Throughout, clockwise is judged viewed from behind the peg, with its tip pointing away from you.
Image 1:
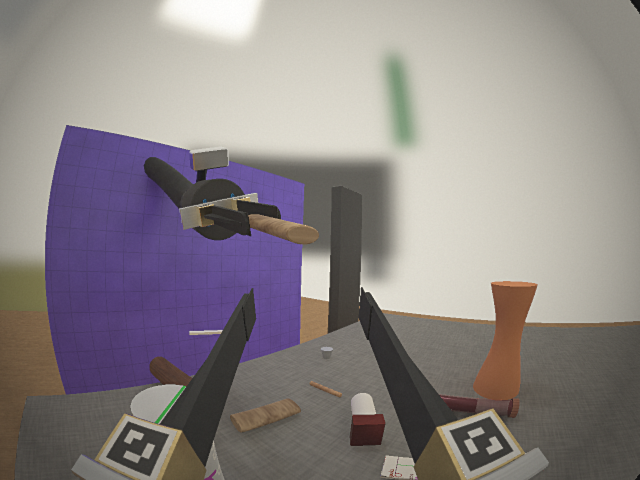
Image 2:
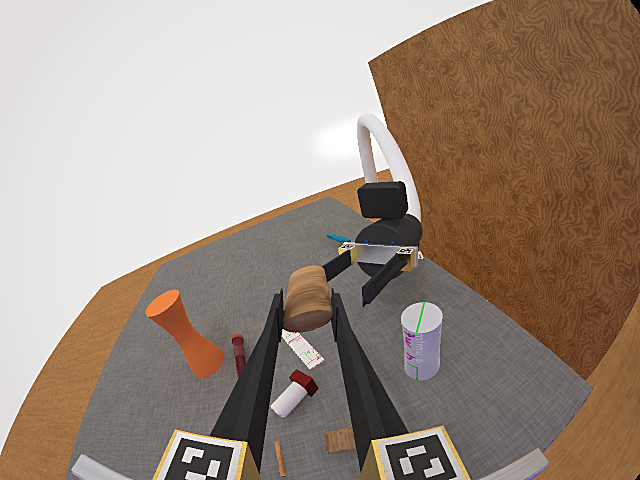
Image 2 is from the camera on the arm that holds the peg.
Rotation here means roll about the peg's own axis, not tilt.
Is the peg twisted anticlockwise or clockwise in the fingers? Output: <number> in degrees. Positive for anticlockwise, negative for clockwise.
18
